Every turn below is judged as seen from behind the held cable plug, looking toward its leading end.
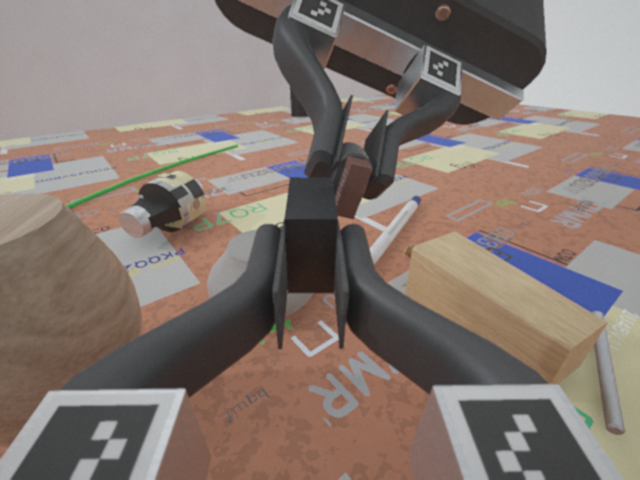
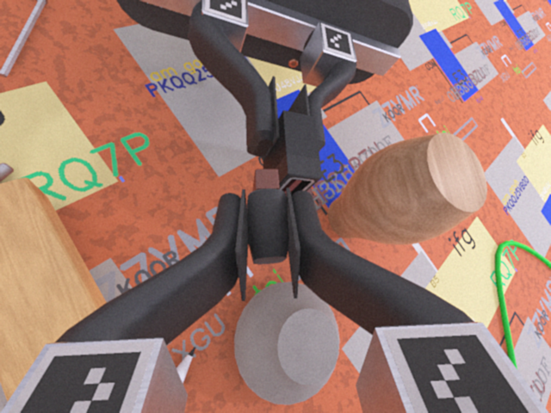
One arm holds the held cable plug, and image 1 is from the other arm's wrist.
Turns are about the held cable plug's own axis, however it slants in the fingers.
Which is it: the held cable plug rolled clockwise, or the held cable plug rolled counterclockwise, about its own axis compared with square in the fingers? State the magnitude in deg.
6° clockwise
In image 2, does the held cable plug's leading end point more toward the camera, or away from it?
Away
